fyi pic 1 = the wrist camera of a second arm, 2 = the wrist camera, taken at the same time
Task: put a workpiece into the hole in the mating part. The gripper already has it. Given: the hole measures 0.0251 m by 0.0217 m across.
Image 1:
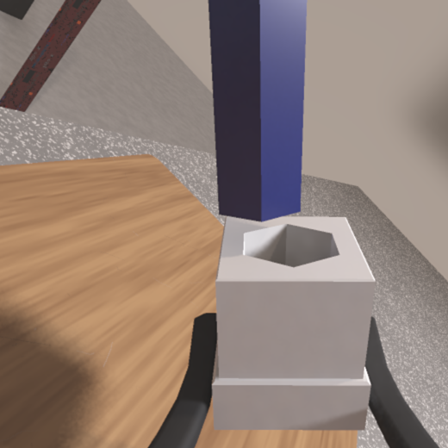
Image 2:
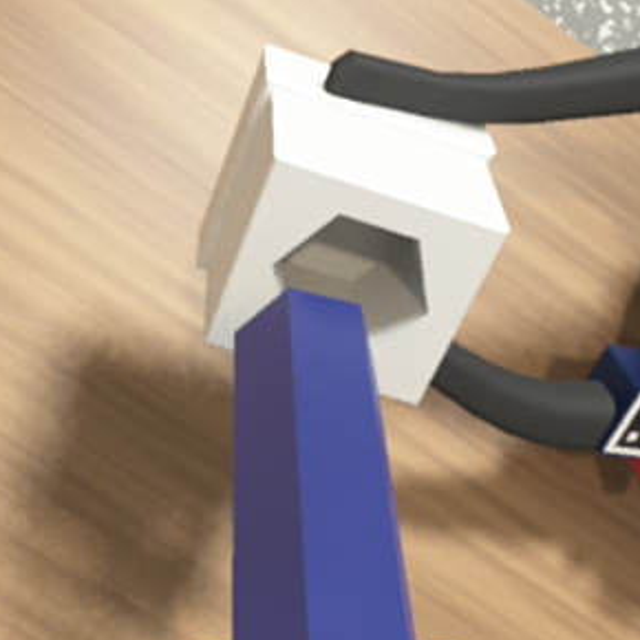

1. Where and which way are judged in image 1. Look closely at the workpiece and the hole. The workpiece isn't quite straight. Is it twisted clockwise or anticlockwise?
anticlockwise
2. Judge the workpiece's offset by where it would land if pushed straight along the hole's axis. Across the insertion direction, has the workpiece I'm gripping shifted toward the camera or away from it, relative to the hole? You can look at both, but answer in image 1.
It has shifted away from the camera.
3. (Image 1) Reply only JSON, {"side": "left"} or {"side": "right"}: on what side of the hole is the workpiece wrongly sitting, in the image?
{"side": "left"}
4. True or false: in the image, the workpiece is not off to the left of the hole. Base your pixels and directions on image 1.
False
